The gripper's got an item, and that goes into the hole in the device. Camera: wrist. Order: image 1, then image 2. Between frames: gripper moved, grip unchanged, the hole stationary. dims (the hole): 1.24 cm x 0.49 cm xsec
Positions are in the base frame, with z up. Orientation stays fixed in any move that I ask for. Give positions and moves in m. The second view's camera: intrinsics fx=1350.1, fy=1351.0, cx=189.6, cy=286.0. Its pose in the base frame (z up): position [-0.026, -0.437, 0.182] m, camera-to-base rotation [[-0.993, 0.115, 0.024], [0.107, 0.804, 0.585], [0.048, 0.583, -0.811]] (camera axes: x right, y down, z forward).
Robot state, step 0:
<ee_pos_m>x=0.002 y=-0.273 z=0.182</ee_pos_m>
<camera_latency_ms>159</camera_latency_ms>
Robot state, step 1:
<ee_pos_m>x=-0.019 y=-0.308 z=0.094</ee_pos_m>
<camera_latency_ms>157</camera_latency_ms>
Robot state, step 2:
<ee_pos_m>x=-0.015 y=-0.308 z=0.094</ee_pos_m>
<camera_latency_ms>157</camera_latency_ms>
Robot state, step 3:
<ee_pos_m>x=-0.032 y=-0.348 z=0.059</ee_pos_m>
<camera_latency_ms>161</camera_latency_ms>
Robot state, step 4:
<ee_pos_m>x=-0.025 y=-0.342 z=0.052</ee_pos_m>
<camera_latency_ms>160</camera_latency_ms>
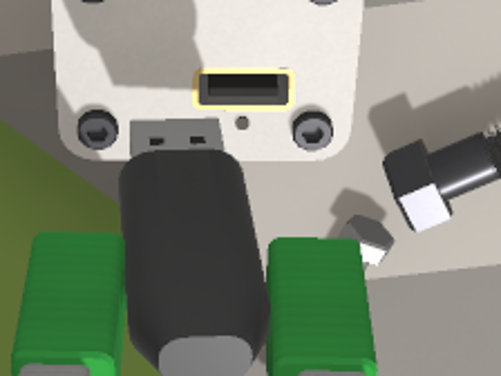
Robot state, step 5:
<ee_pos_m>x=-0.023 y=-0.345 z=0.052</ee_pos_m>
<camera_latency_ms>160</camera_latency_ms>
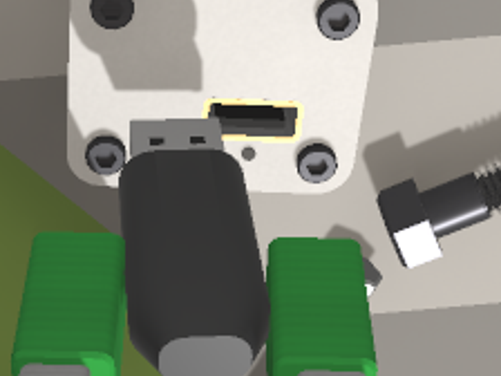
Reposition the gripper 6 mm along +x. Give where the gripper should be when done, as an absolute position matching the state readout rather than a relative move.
x=-0.017 y=-0.345 z=0.052
